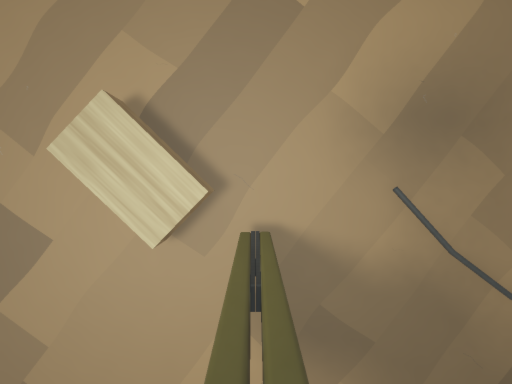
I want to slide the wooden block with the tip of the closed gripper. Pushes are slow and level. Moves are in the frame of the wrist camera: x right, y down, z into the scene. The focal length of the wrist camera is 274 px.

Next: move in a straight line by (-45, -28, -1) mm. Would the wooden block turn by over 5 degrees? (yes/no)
no

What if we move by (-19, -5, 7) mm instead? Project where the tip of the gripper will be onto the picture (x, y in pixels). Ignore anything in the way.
(224, 232)

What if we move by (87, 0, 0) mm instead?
(406, 242)

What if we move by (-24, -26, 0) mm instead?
(212, 198)
